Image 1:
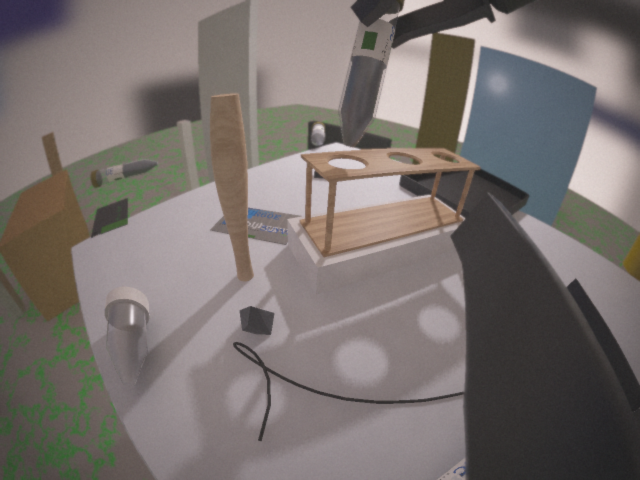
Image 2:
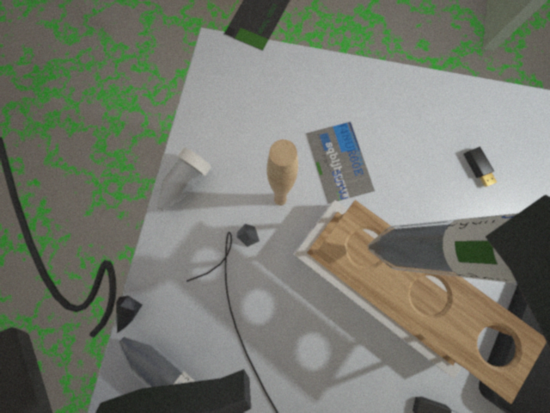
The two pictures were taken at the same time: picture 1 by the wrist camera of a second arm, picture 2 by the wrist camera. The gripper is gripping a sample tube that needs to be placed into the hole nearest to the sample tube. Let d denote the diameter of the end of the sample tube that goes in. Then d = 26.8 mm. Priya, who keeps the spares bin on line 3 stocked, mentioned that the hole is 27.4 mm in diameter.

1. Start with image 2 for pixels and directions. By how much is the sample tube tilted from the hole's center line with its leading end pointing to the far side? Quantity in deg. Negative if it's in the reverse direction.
-18.9

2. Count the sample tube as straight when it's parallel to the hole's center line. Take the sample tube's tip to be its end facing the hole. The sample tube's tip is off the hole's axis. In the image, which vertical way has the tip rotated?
Up

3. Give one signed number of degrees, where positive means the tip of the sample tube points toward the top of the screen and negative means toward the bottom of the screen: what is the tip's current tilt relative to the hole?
1.8
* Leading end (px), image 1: [348, 147]
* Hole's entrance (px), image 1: [347, 161]
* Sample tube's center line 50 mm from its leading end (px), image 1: [364, 81]
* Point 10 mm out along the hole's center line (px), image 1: [348, 148]
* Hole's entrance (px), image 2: [366, 247]
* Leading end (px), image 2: [371, 247]
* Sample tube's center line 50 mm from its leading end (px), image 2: [435, 247]
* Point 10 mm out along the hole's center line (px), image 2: [370, 247]
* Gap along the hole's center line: 11 mm
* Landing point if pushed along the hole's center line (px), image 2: [366, 247]
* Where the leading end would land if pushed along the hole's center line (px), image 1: [347, 161]
